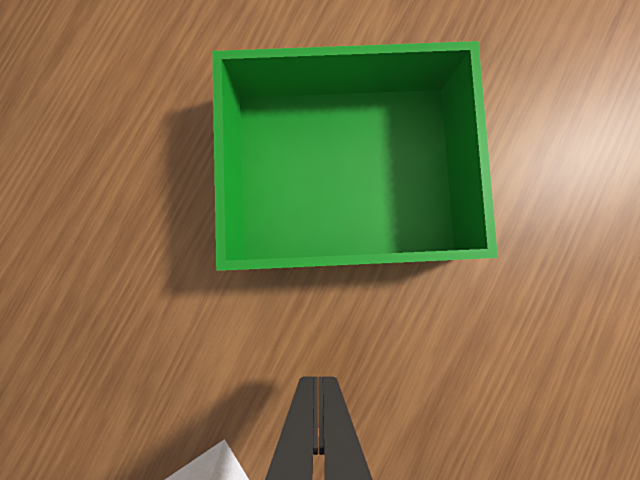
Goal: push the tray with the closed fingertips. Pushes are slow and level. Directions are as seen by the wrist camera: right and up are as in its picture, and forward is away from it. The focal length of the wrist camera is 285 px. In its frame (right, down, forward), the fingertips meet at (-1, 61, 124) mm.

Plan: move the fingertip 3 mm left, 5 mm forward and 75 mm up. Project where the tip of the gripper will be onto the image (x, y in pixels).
(310, 208)

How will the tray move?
It slides, and turns clockwise by about 10° (seen from above).
